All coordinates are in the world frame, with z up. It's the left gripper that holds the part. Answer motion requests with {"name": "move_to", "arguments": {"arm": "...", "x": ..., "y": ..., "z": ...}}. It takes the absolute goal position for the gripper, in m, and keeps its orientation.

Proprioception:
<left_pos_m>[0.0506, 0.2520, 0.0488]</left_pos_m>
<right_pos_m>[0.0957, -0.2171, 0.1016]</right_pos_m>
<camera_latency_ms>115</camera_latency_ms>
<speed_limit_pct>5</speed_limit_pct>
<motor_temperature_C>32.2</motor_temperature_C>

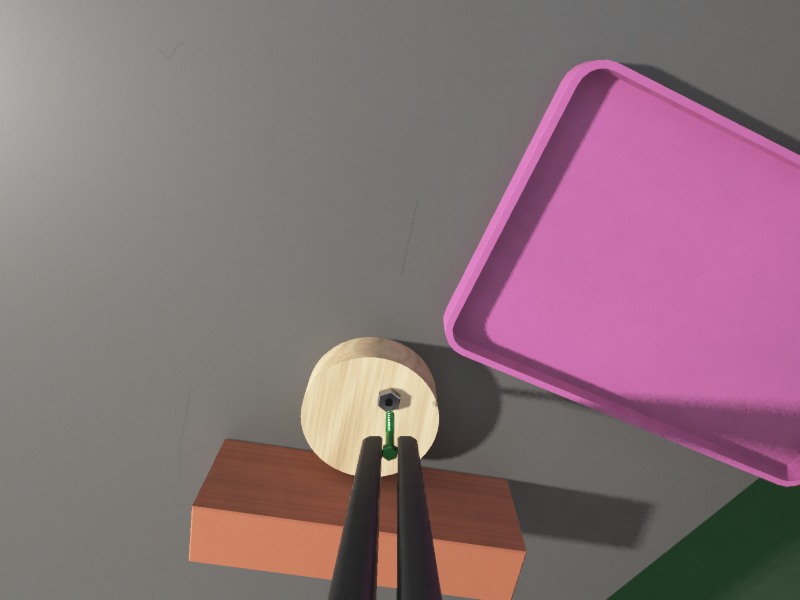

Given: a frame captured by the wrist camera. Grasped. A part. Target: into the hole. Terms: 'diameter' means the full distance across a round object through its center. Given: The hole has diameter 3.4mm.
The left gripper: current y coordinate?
0.2520
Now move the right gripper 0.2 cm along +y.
{"name": "move_to", "arguments": {"arm": "right", "x": 0.0957, "y": -0.2151, "z": 0.1016}}
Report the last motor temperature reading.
32.2 C
